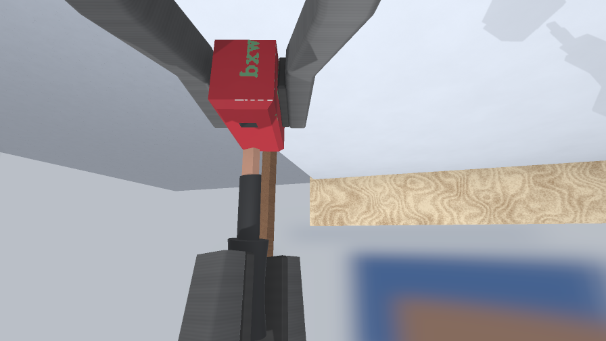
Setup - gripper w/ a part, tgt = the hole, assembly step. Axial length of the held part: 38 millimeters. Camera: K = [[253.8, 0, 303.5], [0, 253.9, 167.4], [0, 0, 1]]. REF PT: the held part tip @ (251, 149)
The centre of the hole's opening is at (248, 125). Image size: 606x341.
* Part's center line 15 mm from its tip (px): (248, 215)
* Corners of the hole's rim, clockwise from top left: (238, 123), (256, 123), (258, 127), (241, 127)
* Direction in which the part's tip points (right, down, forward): [0.00, -0.98, 0.18]
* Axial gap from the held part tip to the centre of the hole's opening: 6 mm
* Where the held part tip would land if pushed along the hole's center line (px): (252, 125)
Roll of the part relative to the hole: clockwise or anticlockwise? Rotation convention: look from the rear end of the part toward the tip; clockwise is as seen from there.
Anticlockwise
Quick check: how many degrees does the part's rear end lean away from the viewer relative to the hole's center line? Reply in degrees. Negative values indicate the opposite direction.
5
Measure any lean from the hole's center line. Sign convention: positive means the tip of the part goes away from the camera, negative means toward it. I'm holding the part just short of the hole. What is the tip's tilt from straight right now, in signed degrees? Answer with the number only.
-5
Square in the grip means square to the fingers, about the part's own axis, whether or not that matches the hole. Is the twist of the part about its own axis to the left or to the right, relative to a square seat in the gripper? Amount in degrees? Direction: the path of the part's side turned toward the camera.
Unclear from this view: probably between 17° left and 12° right. A closer look or another angle would help.
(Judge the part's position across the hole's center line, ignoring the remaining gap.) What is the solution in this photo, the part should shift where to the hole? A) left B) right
A
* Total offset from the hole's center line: 1 mm
